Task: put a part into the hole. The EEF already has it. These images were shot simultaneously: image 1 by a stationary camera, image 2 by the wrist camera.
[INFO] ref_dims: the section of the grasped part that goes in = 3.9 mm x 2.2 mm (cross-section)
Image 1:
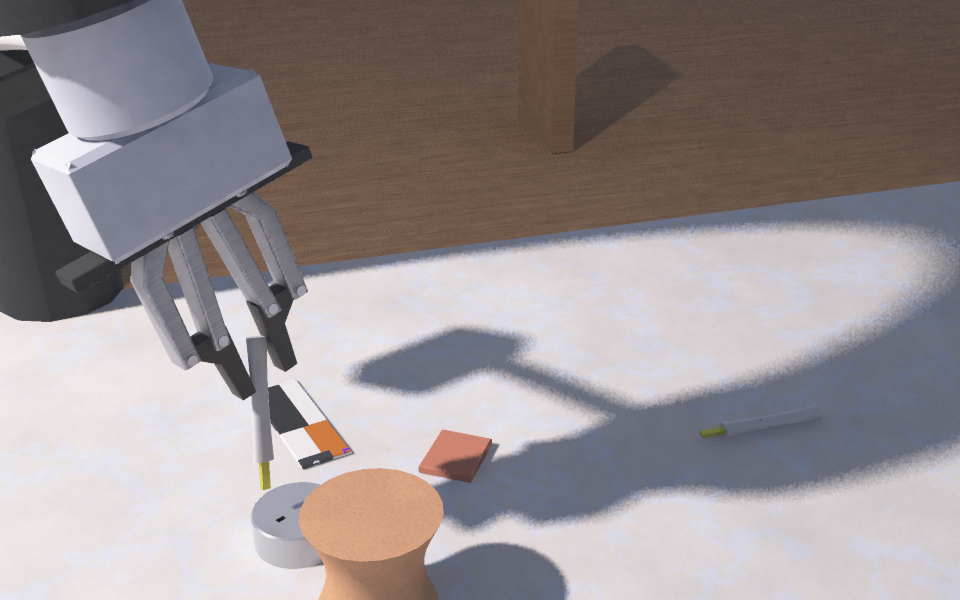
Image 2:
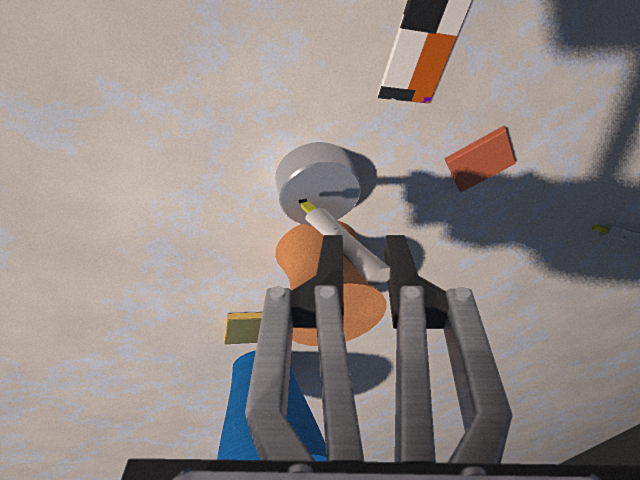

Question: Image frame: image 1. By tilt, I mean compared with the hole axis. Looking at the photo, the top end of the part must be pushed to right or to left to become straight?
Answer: left
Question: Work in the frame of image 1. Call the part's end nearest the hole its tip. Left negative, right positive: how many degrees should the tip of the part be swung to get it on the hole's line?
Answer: 3°
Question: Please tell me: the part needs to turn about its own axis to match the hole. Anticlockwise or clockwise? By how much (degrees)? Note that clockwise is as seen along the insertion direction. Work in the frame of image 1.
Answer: Unclear from this view: somewhere between 8° clockwise and 26° anticlockwise. A closer look or another angle would help.
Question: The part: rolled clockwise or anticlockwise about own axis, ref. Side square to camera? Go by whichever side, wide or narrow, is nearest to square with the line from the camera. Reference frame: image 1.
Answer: anticlockwise
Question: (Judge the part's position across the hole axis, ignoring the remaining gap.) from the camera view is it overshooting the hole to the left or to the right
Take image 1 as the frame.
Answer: to the left
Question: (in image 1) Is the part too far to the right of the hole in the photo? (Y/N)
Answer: N
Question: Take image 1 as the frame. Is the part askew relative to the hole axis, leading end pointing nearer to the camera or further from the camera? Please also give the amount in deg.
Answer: nearer, 22°
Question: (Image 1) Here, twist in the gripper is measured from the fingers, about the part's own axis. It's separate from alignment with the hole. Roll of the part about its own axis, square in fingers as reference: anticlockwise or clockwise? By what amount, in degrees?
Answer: Unclear from this view: probably between 13° clockwise and 21° anticlockwise. A closer look or another angle would help.
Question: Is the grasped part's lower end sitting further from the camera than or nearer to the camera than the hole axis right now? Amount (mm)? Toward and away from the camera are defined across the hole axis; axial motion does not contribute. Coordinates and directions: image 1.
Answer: further, 7.3 mm
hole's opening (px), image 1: (280, 519)
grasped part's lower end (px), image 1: (265, 488)
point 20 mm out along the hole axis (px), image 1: (276, 482)
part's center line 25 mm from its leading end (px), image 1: (262, 432)
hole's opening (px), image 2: (302, 200)
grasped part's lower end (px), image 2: (304, 204)
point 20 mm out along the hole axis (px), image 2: (310, 230)
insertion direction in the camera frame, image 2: [-0.20, -0.72, 0.66]
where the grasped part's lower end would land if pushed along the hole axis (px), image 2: (300, 187)
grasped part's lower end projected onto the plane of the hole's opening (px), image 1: (268, 510)
